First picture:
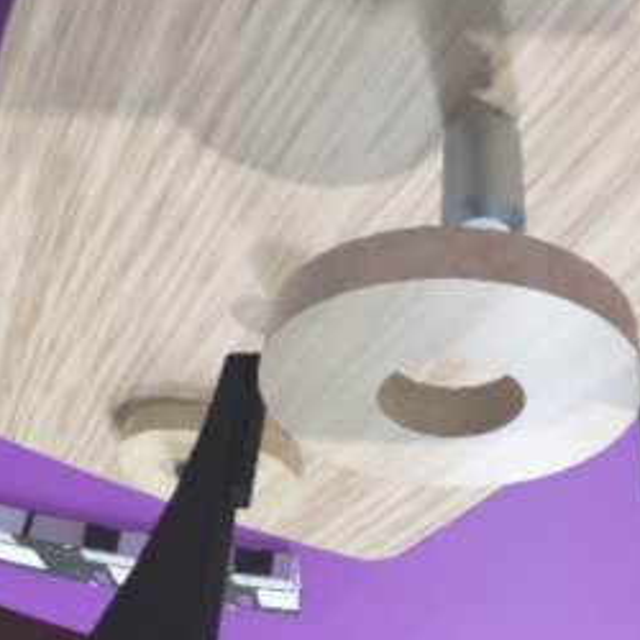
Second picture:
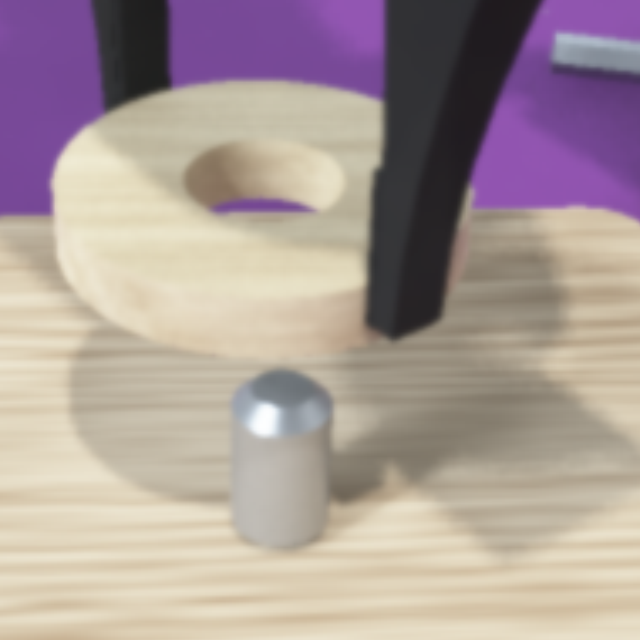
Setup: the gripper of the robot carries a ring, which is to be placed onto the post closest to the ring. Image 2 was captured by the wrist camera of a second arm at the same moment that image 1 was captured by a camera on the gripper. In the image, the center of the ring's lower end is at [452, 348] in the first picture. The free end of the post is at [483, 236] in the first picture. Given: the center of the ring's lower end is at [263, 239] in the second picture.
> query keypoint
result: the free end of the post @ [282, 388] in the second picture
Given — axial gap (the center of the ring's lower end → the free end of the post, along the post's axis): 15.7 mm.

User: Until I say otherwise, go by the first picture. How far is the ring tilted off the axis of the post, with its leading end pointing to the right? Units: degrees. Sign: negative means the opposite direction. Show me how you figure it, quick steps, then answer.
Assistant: Leading end at [452, 348]
10 mm back along its center line: [450, 431]
If it were straight, that would be at [450, 431]
The difference has a component of 0.0 px to the right
At about 10.41 px/mm, that's 0.0 / 10.41 = 0.0 mm
Its rear end leans asin(0.0 / 10) = 0° that way
=> 0
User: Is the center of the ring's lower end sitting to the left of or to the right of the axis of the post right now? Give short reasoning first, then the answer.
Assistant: Leading end at [452, 348], post at [483, 236]
Gap along the axis ≈ 15.7 mm
Pushed straight on, it lands at [455, 238]
Its miss has a component of 27.7 px to the left
Scale that way ≈ 8.7 px/mm
Offset = 27.7 / 8.7 = 3.2 mm
=> left
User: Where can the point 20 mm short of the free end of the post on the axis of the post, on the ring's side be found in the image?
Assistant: [483, 382]
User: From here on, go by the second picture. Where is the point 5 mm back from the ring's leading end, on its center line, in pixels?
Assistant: [264, 193]
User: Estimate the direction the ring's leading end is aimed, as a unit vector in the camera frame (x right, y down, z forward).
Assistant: [-0.05, 0.80, 0.60]
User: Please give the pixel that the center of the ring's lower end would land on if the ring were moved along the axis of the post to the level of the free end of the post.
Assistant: [262, 373]
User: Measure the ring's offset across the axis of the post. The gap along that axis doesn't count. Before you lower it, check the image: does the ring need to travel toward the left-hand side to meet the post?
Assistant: No
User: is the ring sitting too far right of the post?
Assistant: no
